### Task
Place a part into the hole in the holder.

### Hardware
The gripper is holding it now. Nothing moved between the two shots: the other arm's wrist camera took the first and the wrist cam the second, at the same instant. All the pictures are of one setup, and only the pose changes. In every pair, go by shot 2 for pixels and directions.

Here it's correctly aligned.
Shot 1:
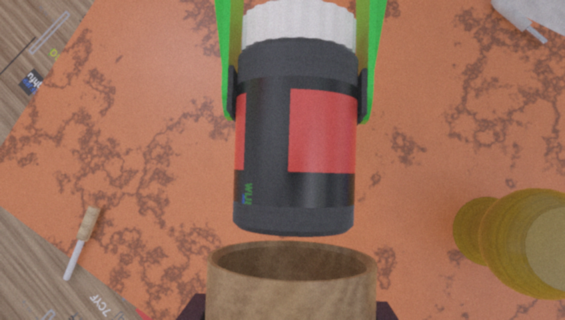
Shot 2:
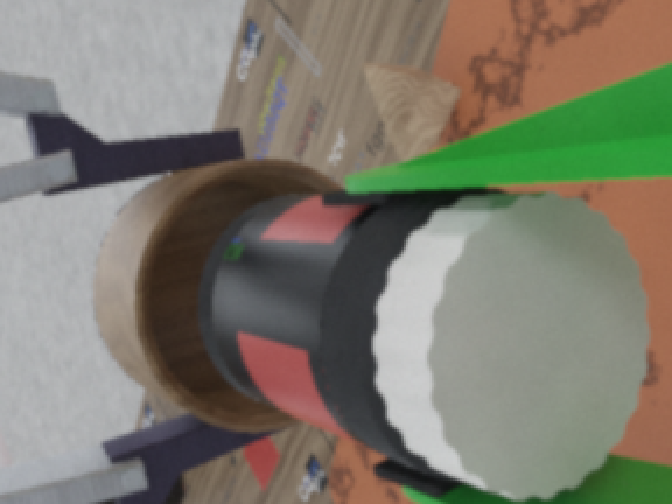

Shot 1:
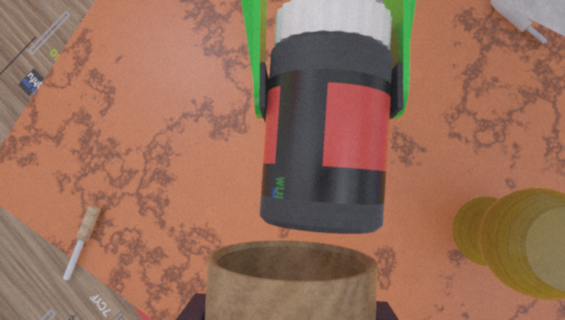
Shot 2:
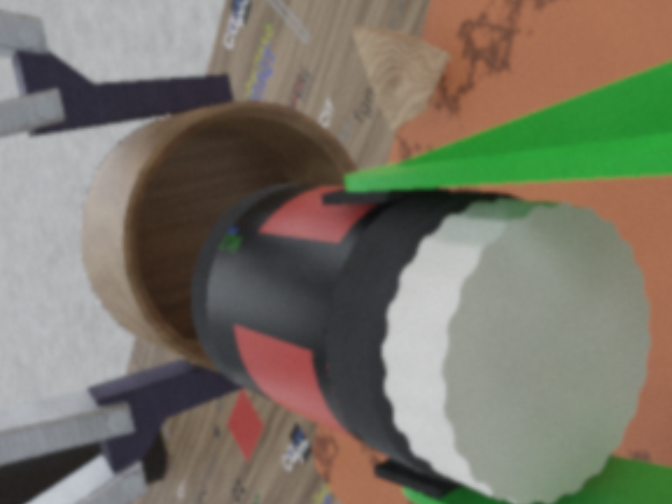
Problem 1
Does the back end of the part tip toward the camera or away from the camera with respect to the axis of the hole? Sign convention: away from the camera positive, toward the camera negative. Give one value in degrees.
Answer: 2
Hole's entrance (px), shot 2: [259, 238]
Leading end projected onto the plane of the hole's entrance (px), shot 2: [259, 282]
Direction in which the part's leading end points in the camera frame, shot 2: [-0.60, -0.06, 0.80]

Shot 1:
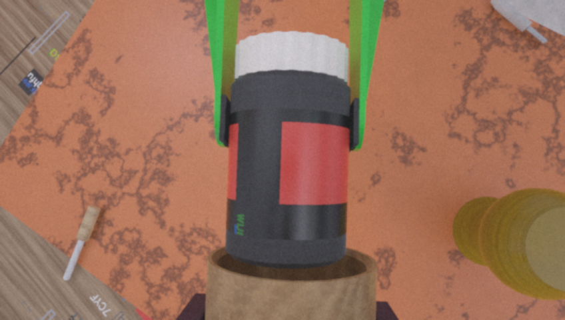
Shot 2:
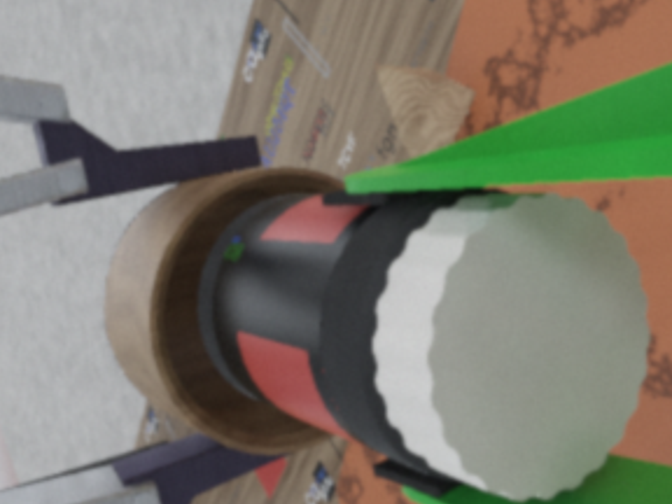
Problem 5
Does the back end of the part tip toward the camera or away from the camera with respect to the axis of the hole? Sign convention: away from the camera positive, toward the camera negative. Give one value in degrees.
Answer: 0
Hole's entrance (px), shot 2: [291, 310]
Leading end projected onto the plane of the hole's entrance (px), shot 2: [292, 298]
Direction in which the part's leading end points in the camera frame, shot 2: [-0.56, -0.01, 0.83]

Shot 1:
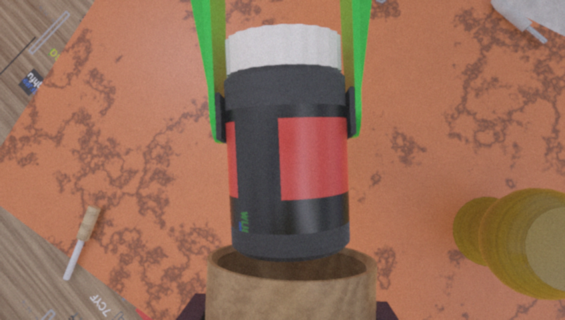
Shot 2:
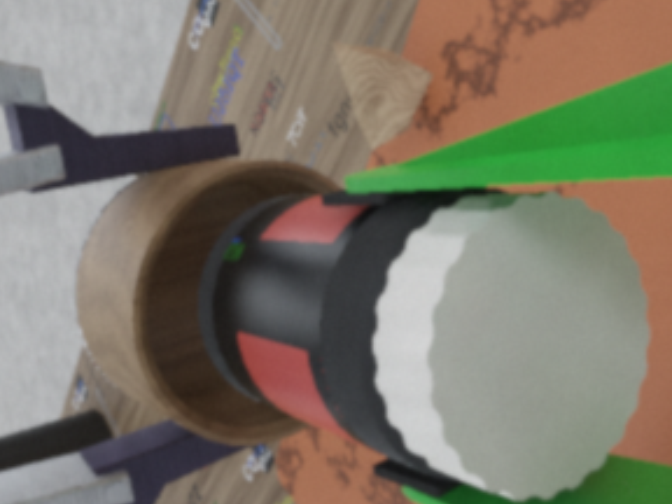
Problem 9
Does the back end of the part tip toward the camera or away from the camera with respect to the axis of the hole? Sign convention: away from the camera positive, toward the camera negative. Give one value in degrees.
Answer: -6
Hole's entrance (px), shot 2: [271, 303]
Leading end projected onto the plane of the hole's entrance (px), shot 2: [284, 296]
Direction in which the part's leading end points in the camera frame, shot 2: [-0.56, -0.01, 0.83]
